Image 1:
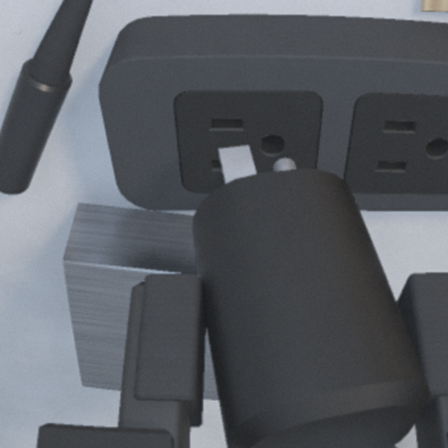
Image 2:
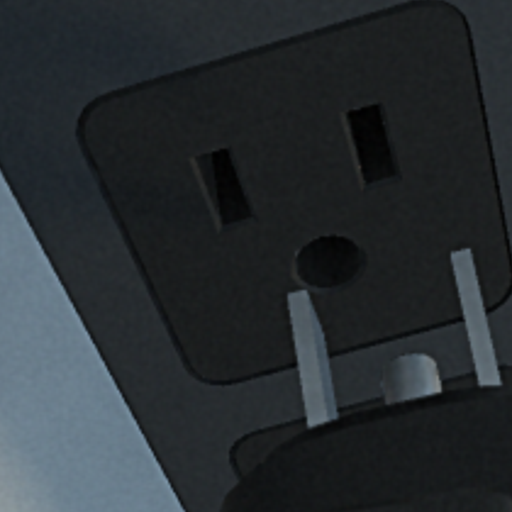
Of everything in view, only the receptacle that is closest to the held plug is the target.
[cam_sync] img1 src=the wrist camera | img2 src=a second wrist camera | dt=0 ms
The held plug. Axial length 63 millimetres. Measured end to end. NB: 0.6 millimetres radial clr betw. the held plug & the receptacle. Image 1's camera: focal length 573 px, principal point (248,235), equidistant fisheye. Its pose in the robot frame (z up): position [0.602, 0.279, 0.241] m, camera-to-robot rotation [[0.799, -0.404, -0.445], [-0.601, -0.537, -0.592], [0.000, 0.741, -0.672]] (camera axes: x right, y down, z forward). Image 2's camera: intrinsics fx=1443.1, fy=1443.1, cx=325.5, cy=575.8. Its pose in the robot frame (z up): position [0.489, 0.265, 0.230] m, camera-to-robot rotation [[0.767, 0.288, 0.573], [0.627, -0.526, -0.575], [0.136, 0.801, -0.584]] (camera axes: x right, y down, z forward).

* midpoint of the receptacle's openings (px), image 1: (248,145)
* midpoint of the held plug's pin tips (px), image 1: (257,167)
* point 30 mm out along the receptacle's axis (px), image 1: (248,238)
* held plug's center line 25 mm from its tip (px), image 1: (281,256)
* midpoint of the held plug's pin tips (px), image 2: (395,327)
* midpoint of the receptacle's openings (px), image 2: (312,215)
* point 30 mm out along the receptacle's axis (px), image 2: (366,483)
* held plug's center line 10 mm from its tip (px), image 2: (416,432)
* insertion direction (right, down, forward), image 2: [-0.14, -0.80, 0.58]
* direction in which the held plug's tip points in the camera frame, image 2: [-0.14, -0.89, 0.43]
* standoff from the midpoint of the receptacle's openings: 13.5 mm
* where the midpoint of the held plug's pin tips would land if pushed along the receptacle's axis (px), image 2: (369,217)
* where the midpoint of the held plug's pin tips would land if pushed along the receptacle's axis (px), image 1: (256,130)
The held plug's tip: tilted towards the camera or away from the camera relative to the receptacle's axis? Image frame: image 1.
towards
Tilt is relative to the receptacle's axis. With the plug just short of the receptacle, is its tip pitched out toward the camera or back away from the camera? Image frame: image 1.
Out toward the camera
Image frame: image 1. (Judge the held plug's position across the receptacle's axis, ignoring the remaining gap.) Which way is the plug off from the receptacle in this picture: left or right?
right
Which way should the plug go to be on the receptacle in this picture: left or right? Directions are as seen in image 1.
left
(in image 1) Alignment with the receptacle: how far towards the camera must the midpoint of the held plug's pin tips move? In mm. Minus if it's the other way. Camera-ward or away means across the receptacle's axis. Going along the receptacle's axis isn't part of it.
-4.6
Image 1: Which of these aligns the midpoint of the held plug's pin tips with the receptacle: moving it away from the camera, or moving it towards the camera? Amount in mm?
4.6 mm away
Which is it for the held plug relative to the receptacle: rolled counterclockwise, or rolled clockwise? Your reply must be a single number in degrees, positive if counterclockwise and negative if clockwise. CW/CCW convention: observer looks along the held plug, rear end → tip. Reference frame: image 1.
0
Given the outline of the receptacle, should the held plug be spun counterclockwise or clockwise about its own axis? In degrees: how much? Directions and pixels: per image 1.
0°
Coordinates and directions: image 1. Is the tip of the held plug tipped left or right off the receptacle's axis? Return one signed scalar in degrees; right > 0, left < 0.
-10
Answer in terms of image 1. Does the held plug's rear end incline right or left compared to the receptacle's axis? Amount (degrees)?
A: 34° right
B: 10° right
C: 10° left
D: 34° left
B
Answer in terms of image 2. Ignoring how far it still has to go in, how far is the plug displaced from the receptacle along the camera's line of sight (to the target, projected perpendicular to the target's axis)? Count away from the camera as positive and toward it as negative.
+1.6 mm
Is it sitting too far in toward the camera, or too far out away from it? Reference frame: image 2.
Too far out away from it
